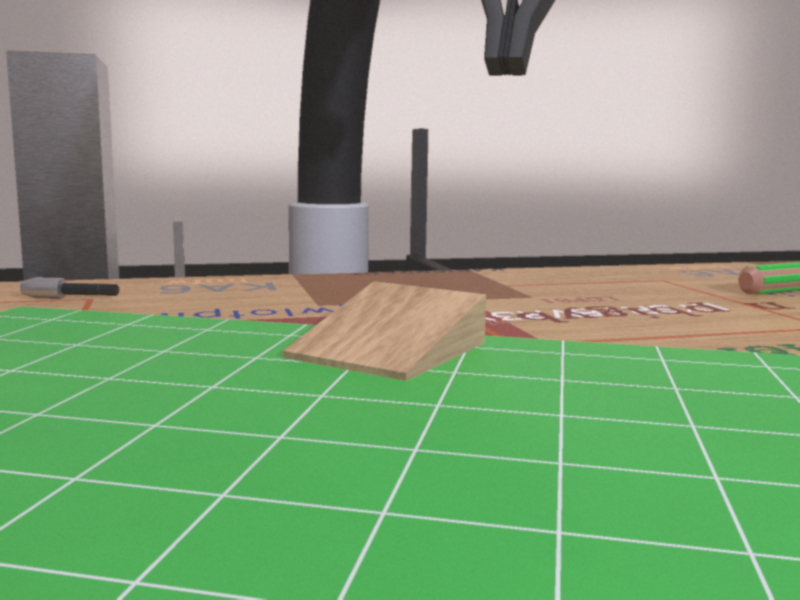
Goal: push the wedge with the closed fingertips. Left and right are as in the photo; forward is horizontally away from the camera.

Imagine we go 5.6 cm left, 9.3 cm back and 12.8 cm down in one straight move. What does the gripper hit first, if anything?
The wedge
